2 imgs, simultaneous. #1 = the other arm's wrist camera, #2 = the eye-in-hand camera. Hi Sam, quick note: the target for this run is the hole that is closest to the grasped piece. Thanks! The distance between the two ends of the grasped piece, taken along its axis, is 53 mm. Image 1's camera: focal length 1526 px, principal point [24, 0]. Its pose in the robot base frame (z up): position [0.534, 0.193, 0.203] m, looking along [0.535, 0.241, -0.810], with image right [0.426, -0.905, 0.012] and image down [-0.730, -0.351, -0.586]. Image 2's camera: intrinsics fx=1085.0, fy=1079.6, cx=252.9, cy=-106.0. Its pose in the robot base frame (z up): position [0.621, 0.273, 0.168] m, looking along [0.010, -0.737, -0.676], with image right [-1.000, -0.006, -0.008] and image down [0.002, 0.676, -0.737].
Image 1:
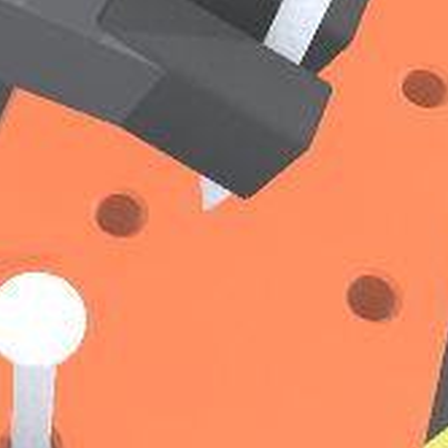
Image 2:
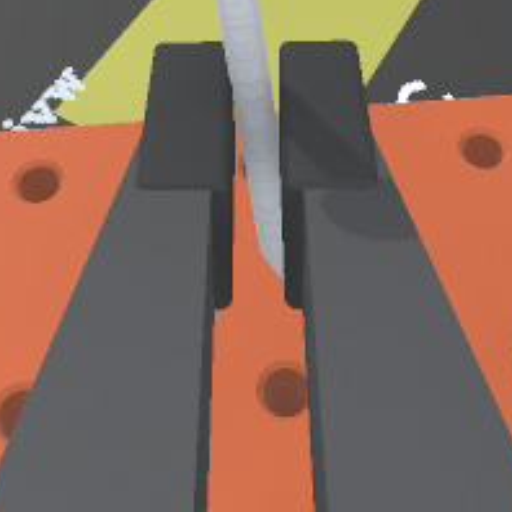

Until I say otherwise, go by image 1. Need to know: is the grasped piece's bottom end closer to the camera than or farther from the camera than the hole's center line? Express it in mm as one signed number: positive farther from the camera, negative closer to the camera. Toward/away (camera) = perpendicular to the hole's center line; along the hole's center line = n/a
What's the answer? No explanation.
-1.9
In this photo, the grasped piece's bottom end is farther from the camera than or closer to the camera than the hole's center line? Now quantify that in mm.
closer, 1.9 mm
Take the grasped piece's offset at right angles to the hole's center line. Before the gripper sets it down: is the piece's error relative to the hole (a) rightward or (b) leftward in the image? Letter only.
a
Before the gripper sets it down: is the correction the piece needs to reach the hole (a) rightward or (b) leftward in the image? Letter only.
b
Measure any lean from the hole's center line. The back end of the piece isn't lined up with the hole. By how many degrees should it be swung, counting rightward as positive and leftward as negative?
-8°
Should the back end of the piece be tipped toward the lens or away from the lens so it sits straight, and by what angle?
Toward the lens, 4°
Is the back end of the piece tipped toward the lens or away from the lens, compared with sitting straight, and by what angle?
Away from the lens, 4°
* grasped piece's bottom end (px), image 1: [205, 208]
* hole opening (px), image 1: [119, 212]
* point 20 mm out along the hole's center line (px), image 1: [130, 126]
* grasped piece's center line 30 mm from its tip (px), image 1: [279, 55]
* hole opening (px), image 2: [286, 389]
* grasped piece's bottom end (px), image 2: [282, 276]
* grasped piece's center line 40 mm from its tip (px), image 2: [242, 35]
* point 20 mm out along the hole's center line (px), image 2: [288, 309]
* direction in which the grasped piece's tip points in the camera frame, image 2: [0.11, 0.80, 0.58]
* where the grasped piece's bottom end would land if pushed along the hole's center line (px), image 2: [281, 308]
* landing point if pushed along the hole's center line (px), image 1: [198, 241]
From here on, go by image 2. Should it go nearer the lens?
Yes
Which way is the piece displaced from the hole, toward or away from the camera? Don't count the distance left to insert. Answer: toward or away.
away
